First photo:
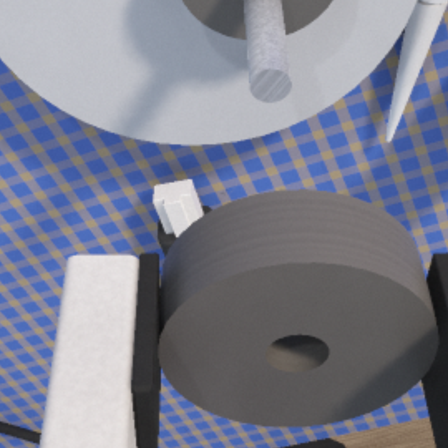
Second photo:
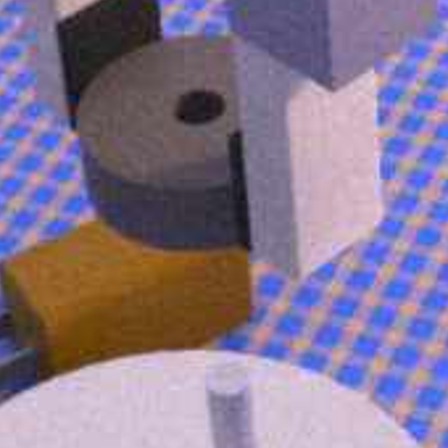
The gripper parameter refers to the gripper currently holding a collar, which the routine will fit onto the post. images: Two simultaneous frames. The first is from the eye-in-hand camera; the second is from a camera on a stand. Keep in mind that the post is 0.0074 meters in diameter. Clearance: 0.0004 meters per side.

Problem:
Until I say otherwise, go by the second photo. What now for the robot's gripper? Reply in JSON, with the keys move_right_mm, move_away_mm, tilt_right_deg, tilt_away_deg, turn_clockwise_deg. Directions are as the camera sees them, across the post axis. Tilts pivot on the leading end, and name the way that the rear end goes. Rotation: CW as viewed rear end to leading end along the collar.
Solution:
{"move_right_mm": 0.2, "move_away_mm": 0.1, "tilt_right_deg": 0, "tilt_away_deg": 0, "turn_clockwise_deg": 0}
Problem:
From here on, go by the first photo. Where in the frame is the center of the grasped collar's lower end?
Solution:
(289, 279)
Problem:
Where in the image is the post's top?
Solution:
(270, 86)
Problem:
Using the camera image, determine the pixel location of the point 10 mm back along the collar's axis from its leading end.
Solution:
(295, 339)
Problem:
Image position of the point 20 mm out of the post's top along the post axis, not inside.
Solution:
(278, 164)
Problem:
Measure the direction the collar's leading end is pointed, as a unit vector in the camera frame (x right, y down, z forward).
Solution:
[0.00, -0.67, 0.74]
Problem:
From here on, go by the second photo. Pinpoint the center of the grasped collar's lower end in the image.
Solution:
(204, 171)
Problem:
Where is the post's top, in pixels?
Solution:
(227, 377)
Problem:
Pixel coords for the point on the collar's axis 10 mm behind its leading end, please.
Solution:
(198, 118)
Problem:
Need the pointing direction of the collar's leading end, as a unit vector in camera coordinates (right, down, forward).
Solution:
[0.06, 0.85, 0.52]
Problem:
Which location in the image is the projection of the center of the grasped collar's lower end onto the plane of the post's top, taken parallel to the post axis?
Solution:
(226, 378)
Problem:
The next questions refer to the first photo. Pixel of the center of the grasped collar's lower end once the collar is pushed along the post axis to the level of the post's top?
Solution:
(270, 87)
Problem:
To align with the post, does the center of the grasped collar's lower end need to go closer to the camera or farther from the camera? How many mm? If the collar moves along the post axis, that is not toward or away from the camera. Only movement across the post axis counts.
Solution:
closer, 0.2 mm
